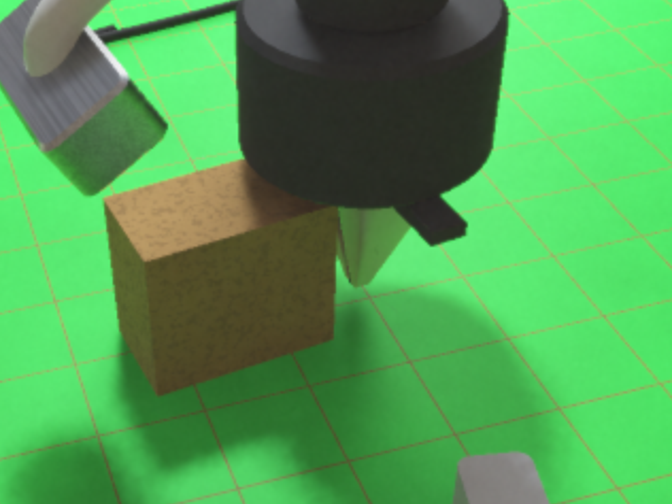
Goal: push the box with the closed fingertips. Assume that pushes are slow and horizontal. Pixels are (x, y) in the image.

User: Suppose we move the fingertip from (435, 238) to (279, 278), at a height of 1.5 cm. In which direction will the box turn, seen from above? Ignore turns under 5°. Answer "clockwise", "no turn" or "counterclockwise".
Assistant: no turn
